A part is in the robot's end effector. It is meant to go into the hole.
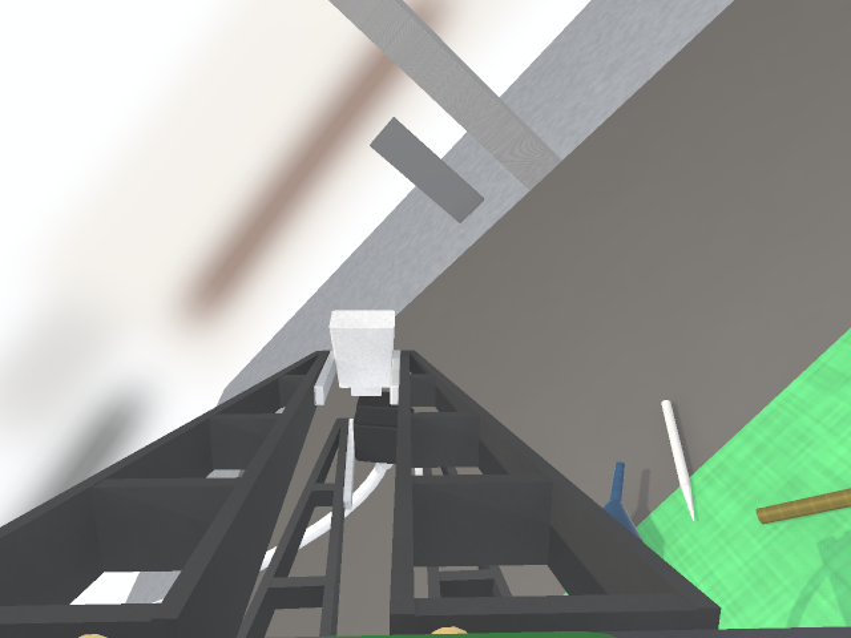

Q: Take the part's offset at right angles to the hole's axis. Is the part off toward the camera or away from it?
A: away

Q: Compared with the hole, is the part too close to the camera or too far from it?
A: Too far

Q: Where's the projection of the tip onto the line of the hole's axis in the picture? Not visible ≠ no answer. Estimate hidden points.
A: (383, 395)

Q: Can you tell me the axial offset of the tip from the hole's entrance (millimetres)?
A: 1.6 mm

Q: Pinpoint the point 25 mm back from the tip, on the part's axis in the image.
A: (363, 330)

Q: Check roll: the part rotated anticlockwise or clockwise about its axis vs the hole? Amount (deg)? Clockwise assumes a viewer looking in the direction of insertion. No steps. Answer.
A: Anticlockwise, 7.1°

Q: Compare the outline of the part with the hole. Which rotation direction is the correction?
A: Clockwise

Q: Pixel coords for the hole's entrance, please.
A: (383, 399)

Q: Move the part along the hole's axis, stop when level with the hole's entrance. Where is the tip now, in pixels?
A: (366, 397)

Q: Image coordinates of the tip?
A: (366, 394)

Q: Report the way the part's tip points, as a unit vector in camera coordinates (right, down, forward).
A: [-0.01, 0.83, 0.55]
